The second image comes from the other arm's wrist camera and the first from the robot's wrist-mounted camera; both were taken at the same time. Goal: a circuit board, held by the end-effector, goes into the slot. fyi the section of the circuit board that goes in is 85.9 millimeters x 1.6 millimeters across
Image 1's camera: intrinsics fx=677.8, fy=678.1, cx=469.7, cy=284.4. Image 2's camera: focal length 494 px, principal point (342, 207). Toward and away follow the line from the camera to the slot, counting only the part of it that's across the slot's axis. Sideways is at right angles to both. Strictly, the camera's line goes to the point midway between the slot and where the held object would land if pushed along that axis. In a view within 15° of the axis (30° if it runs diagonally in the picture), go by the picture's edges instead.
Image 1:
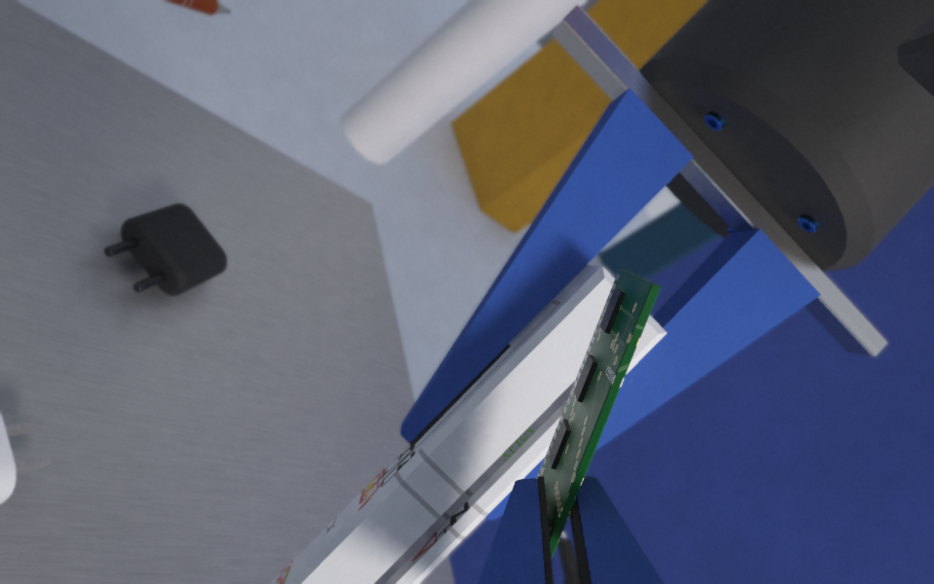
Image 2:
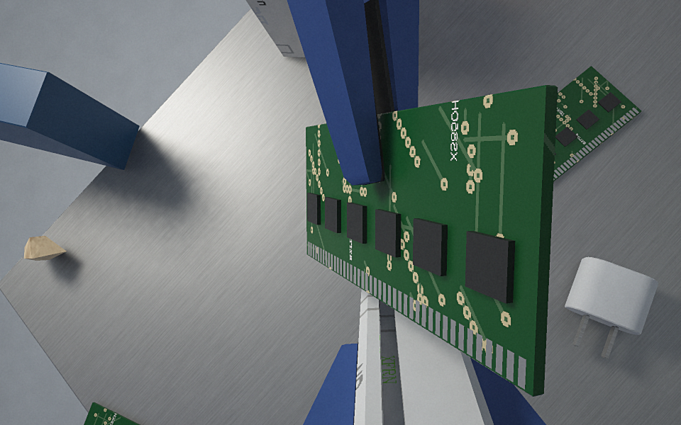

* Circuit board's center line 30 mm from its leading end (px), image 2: (377, 140)
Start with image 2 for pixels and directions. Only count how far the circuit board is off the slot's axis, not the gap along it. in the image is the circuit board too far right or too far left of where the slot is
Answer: too far left
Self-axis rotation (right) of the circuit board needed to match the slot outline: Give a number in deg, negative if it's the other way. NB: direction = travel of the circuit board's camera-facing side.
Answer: -25
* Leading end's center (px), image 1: (549, 454)
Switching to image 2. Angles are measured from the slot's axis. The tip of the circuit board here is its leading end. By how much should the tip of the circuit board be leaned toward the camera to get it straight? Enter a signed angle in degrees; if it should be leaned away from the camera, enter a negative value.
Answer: -8°
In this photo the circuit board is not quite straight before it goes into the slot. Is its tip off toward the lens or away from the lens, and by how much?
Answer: Toward the lens, 8°
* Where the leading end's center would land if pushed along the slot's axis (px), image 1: (538, 438)
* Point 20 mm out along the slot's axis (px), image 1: (497, 513)
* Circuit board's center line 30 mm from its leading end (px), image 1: (558, 514)
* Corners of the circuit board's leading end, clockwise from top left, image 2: (309, 256), (314, 256), (531, 387), (520, 389)
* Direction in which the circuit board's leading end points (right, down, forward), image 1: [0.07, -0.09, 0.99]
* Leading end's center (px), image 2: (376, 296)
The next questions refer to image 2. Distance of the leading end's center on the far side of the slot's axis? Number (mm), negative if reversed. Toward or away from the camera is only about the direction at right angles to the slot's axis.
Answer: -16
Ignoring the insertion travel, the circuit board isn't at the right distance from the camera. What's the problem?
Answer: It's too close to the camera.
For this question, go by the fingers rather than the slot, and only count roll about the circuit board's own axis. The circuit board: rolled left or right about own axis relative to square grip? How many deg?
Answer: Left, 24°
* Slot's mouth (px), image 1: (486, 480)
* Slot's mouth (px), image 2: (387, 320)
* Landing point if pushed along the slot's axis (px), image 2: (381, 356)
